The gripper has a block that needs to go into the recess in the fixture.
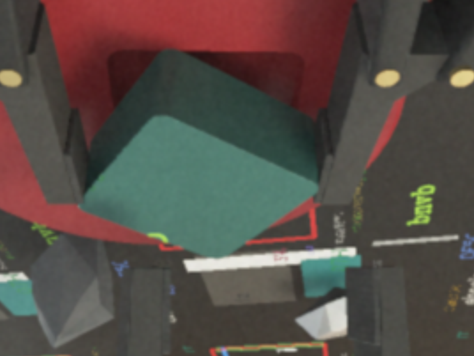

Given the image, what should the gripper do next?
Swing the block's back end 3 deg to the right, pivoting on its leading end. Turn it 32 deg anticlockwise, as seen from its back end. Move the block 1.7 mm to the right and 4.2 mm toward the viewer. Then push it straight in.
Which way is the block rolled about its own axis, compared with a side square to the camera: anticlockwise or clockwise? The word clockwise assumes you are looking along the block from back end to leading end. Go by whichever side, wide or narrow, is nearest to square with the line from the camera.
Clockwise
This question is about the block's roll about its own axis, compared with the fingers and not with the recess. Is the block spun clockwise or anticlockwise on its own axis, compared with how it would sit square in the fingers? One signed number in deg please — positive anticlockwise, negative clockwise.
-32
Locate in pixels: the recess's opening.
(205, 117)
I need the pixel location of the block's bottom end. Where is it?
(198, 133)
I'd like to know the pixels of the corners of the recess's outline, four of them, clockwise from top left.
(104, 49), (307, 52), (285, 172), (123, 169)
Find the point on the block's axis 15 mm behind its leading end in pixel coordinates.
(194, 175)
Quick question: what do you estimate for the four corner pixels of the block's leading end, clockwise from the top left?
(166, 43), (320, 120), (222, 201), (86, 144)
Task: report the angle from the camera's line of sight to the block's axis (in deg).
50
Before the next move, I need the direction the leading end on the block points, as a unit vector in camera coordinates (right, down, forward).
[0.07, -0.79, 0.61]
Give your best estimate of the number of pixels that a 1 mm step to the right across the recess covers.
3.6
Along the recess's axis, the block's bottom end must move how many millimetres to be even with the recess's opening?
2.2 mm
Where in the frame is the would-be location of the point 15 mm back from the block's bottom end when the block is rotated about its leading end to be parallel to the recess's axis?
(197, 176)
